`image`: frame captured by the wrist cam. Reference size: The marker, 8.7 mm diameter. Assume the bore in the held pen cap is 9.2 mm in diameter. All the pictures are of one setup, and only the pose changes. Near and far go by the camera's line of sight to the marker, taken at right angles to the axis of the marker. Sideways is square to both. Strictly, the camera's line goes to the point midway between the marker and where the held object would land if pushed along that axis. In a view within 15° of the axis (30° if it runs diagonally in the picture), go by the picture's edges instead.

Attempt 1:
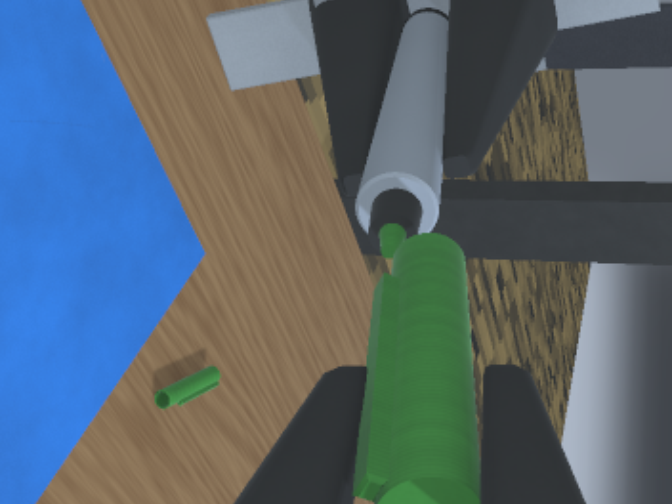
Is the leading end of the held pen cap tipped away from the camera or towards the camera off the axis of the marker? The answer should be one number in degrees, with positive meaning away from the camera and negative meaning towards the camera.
+1.3
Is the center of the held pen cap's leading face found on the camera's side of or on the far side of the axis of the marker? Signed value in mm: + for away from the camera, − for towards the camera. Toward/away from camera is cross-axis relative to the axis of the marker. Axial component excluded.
+0.9
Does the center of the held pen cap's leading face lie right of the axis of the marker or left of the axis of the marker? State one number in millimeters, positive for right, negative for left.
+6.3
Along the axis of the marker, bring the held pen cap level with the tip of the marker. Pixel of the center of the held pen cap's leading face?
(429, 261)
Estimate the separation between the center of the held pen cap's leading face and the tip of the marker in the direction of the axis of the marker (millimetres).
0.5

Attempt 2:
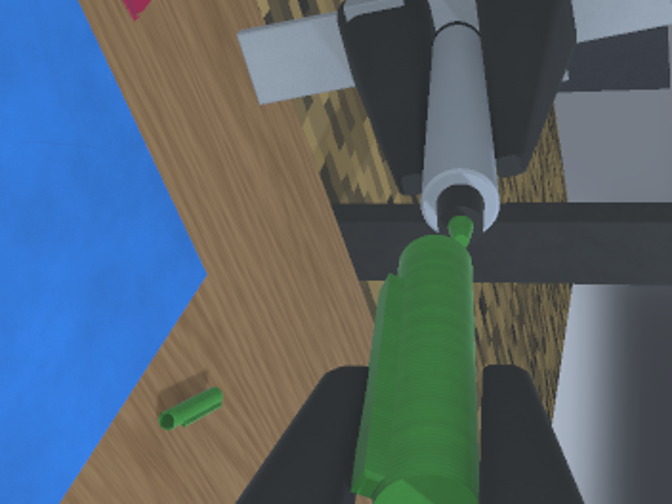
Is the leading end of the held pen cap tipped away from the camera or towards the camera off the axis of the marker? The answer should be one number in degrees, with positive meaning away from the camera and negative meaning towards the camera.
0.0
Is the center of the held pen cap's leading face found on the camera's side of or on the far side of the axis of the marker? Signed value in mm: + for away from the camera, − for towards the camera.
0.0
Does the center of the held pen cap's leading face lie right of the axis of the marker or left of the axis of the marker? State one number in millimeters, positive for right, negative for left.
-4.0
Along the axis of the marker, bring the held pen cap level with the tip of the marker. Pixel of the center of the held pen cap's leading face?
(436, 241)
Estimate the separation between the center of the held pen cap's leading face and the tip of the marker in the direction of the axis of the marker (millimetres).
7.5

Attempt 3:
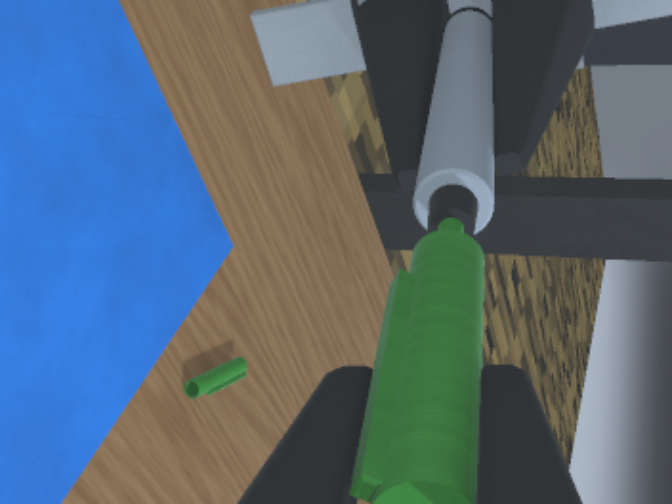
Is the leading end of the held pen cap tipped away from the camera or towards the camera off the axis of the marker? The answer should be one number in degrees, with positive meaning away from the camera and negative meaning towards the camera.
0.0
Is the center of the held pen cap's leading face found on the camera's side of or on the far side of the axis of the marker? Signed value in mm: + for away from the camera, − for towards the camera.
0.0
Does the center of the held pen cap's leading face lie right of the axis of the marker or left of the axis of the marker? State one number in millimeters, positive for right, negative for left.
0.0
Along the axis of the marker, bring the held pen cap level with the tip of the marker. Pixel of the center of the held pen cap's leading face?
(449, 245)
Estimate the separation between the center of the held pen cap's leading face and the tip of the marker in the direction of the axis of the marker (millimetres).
4.2

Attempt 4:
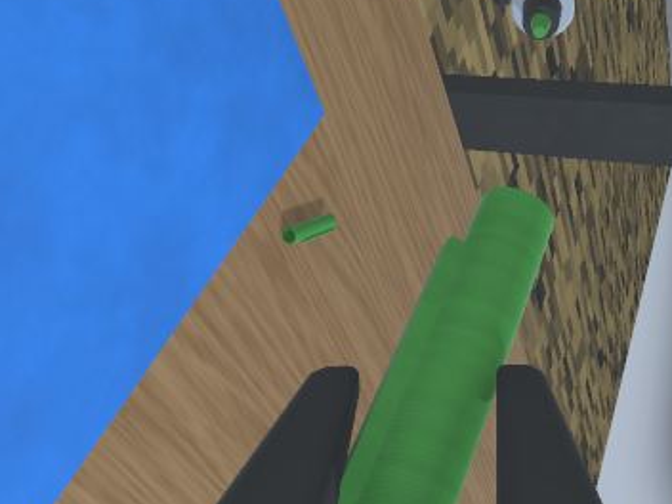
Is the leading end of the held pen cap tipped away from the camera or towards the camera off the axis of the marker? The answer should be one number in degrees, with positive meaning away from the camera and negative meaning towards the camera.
-17.0
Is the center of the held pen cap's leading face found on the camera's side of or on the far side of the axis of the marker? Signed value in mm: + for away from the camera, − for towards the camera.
+2.5
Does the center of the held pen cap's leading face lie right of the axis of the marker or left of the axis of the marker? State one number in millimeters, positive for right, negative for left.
-0.3
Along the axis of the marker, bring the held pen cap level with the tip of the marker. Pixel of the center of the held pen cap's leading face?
(536, 43)
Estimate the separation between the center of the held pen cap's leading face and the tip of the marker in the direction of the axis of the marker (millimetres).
60.3

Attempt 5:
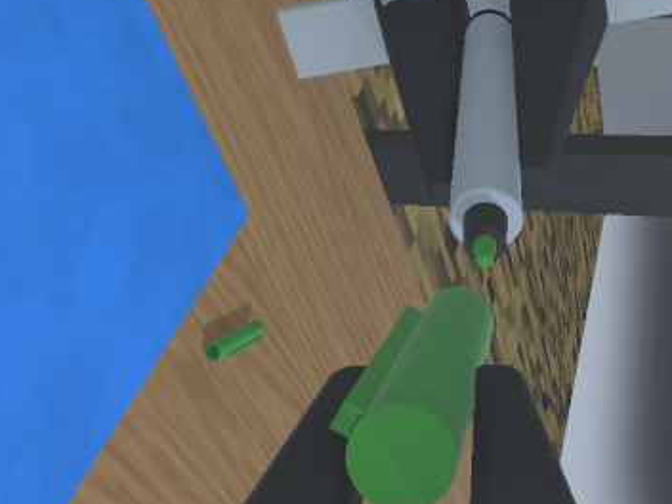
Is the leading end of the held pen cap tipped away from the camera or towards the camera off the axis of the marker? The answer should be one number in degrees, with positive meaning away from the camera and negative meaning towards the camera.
+23.9
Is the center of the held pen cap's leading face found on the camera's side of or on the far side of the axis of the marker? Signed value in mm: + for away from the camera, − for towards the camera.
-0.7
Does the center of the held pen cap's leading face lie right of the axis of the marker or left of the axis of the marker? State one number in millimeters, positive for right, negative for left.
-4.0
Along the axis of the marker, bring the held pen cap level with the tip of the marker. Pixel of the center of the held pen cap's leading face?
(462, 257)
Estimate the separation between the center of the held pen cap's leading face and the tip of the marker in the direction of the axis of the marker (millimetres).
17.0

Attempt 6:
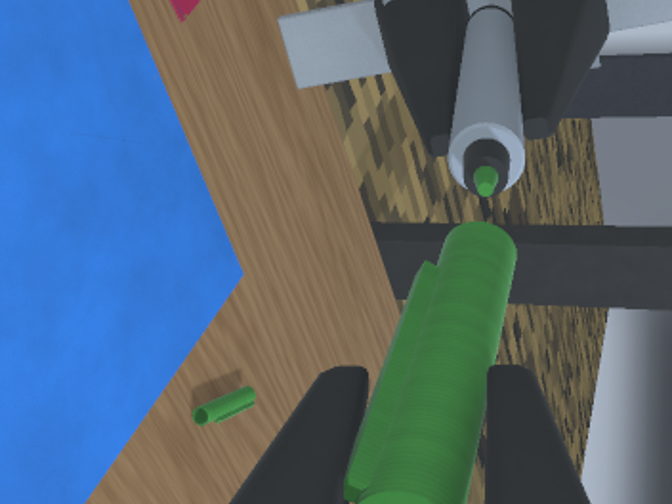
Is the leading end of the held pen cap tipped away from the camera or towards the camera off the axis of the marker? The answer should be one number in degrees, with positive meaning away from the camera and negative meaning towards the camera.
-7.9
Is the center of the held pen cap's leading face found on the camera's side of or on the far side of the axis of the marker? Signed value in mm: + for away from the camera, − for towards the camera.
+4.1
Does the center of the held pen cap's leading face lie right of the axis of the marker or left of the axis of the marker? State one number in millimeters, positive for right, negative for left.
-0.4
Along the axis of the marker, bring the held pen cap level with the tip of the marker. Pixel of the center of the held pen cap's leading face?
(482, 211)
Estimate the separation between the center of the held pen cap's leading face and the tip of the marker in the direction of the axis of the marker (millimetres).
13.7

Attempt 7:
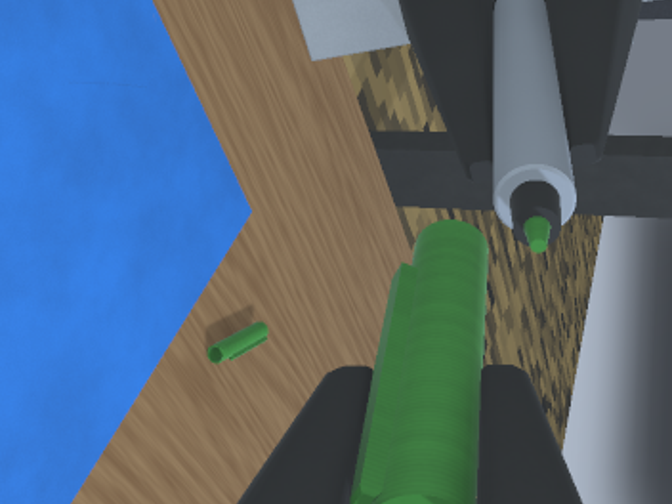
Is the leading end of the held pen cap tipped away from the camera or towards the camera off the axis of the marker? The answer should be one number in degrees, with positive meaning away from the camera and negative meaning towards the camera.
-1.0
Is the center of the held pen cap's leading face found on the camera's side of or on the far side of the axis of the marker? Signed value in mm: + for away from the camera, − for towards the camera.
-0.2
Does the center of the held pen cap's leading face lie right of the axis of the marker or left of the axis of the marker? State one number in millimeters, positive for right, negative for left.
-13.5
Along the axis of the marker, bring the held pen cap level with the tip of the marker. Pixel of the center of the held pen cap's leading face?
(452, 245)
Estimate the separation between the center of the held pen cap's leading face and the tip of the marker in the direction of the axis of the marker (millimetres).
0.9

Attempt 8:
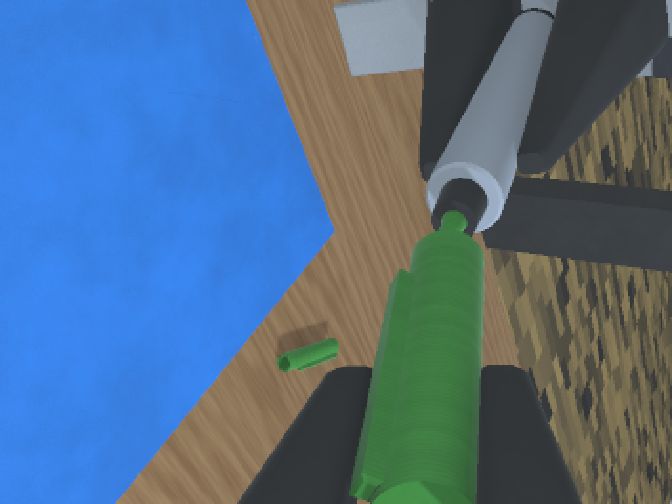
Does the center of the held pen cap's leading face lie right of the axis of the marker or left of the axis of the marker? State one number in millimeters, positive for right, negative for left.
+1.5
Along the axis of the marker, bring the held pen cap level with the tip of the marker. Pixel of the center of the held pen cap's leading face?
(456, 240)
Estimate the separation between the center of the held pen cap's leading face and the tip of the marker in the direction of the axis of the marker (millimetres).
5.8
